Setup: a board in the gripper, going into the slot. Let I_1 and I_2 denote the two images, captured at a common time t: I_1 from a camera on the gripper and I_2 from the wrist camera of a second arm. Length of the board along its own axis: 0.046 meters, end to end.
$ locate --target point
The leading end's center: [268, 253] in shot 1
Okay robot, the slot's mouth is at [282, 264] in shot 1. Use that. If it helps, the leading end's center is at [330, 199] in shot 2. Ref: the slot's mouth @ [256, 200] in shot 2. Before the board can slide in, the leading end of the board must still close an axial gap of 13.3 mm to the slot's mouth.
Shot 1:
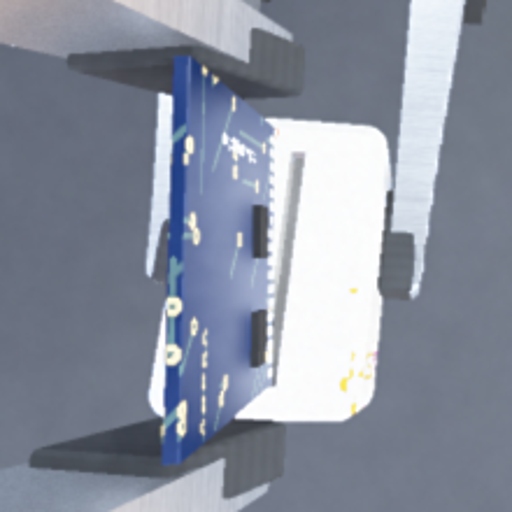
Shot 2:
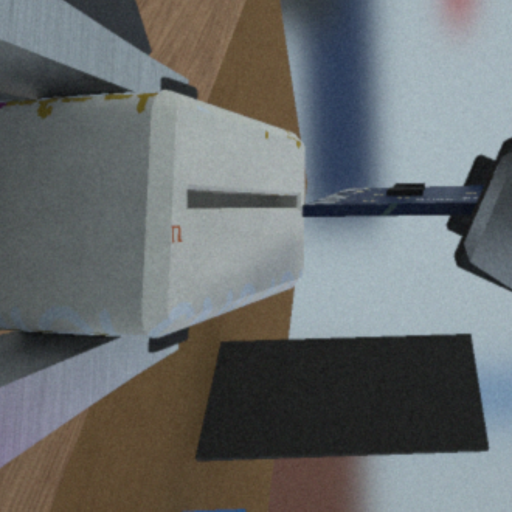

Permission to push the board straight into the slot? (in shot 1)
Not yet. Swing the board's rear end 8 degrees toward the top of the picture, pivoting on its leading end. Roll it 5 degrees clockwise, as seen from its rear end. Then push it straight in.

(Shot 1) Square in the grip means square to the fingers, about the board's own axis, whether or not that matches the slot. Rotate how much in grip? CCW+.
-2°
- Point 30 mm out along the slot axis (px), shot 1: [245, 236]
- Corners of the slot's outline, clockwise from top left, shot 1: [290, 149], [305, 150], [275, 388], [258, 388]
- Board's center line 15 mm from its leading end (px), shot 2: [420, 198]
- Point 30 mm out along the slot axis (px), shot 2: [430, 198]
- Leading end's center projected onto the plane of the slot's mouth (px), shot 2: [256, 200]
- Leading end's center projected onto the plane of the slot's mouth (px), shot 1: [282, 264]

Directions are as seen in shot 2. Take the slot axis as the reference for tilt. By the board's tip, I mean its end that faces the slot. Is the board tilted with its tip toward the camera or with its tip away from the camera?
It's tilted 8° with its tip toward the camera.

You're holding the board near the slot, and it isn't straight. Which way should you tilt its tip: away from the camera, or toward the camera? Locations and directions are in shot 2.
away
